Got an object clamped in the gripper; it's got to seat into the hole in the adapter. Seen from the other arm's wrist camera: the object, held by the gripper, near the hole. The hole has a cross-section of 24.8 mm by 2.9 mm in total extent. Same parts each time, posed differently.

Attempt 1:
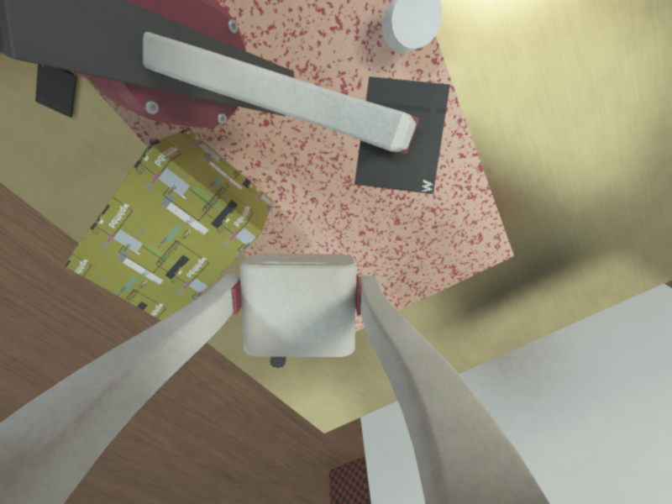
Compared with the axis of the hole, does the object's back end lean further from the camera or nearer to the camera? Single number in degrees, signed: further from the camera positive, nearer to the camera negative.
6

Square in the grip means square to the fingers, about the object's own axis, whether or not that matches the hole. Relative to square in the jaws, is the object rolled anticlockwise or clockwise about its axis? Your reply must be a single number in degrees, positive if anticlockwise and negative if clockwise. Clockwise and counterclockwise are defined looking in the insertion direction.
25

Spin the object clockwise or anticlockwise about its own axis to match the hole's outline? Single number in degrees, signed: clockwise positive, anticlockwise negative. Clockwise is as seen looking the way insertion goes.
-5

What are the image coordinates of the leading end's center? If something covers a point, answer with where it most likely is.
(393, 189)

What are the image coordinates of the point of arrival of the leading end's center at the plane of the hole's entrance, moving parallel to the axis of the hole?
(389, 271)

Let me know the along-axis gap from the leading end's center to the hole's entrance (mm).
25.9

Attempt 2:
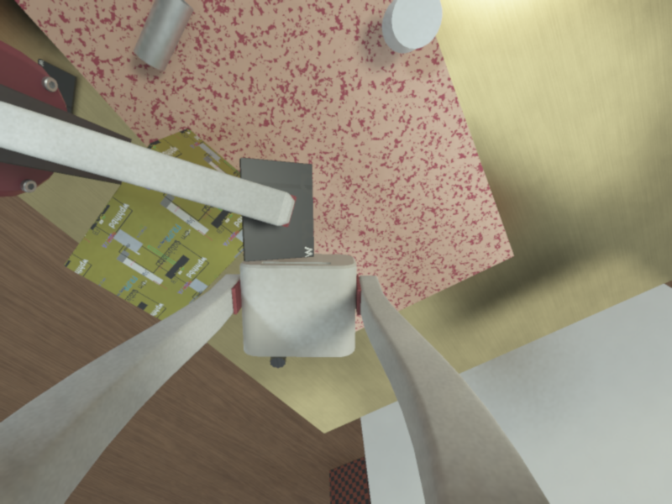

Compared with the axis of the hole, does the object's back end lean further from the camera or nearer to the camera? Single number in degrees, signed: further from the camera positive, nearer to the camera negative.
5

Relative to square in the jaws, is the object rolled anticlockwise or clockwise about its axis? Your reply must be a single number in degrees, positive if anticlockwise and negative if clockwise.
30

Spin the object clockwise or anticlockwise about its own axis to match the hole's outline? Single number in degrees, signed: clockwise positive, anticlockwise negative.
30

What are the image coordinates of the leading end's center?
(280, 258)

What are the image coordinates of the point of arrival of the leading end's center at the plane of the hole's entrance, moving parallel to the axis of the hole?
(280, 267)

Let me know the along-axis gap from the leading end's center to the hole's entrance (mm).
2.8

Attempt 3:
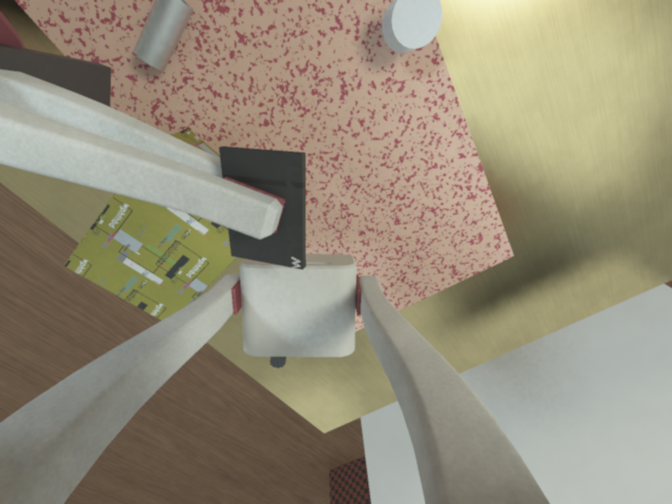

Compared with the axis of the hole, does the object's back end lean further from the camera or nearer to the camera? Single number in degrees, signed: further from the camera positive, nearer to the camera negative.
-14

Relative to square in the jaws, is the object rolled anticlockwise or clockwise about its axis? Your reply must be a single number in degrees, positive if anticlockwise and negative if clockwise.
-12

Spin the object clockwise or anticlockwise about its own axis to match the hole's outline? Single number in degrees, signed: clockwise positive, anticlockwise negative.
-18

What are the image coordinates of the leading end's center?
(267, 261)

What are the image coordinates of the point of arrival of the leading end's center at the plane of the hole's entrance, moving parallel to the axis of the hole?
(268, 275)

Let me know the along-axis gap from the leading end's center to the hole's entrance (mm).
4.1

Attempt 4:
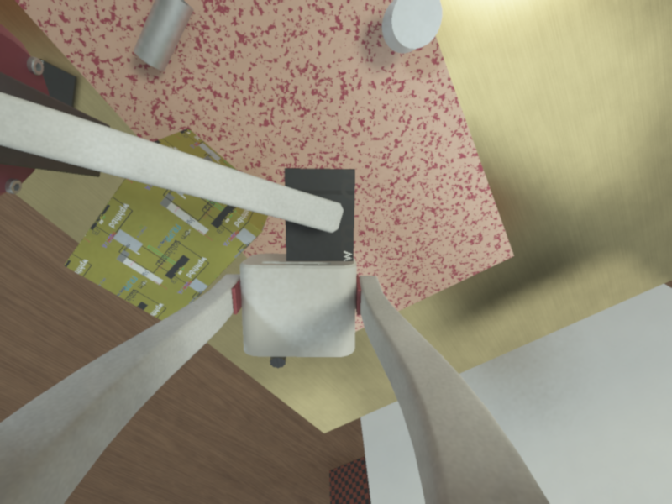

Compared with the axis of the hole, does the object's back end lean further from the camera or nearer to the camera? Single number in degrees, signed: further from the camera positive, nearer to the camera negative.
0

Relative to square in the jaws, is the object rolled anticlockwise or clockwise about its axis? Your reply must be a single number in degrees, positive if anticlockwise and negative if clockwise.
-11

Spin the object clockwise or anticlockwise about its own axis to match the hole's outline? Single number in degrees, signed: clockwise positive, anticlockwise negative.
3

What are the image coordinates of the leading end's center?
(320, 260)

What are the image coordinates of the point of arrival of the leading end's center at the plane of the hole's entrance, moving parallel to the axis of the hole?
(320, 263)

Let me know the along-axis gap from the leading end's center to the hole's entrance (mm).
0.9

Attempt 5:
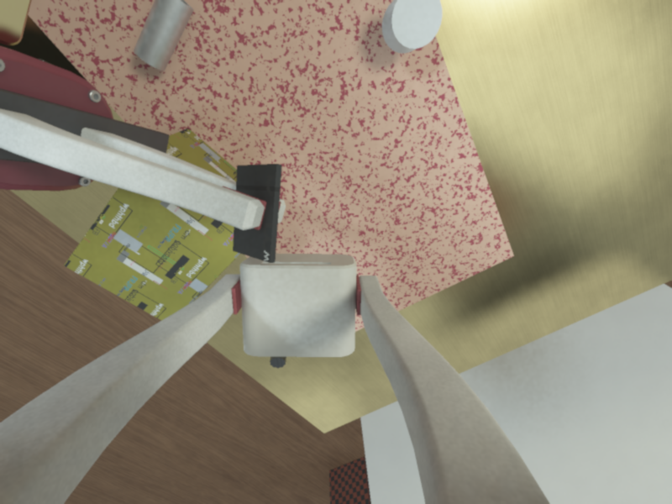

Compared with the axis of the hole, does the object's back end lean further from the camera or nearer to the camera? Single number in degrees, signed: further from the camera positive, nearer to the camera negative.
1

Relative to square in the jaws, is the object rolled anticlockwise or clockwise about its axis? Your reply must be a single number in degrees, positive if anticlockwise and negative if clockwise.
-29

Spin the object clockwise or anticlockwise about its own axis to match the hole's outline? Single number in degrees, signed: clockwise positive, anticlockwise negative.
-43

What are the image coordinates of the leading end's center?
(252, 256)

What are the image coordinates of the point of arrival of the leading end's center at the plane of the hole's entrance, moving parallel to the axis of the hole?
(252, 262)

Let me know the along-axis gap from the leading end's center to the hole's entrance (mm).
2.1
